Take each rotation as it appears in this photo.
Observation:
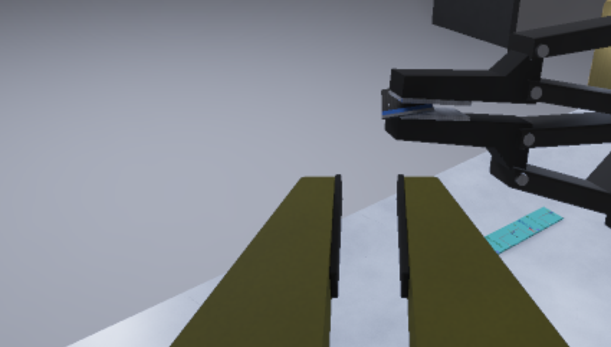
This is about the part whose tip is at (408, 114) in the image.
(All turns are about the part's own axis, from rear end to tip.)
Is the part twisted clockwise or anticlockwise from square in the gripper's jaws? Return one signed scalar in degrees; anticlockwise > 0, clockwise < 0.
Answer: +16

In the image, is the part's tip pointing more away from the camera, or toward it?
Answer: toward

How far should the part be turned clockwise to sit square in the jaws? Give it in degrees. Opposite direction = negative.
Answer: +16
